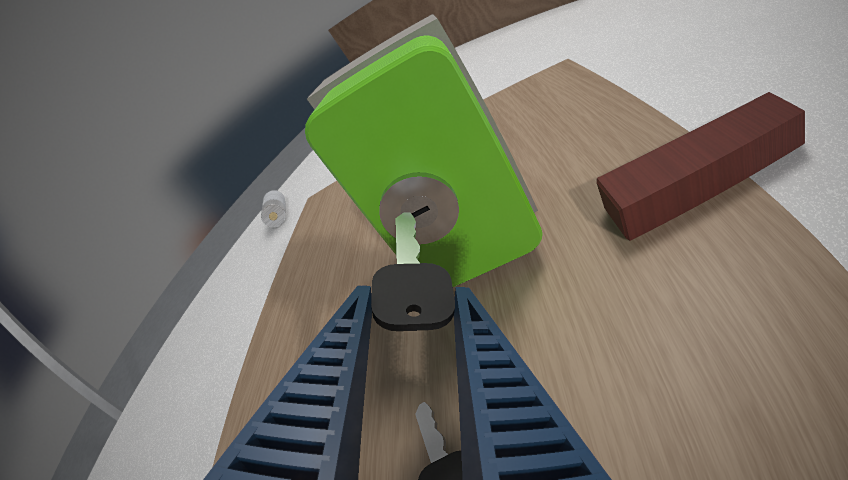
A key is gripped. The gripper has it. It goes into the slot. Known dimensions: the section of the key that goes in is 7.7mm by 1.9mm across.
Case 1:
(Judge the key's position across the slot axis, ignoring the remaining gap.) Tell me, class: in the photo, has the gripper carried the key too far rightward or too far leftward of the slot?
It has carried it too far leftward.
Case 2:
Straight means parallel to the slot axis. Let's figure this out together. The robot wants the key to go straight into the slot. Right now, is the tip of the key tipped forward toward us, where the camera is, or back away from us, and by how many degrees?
Forward toward us, 4 degrees.
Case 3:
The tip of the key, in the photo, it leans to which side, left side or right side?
left
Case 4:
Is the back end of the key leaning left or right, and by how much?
Right, 3°
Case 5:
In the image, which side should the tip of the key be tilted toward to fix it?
Right
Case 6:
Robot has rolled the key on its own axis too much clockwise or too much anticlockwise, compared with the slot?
clockwise
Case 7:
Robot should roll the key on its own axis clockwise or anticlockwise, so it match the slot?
anticlockwise
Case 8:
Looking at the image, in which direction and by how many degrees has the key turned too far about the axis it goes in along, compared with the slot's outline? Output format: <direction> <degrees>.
clockwise 32
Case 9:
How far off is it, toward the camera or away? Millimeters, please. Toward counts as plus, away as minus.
+5 mm
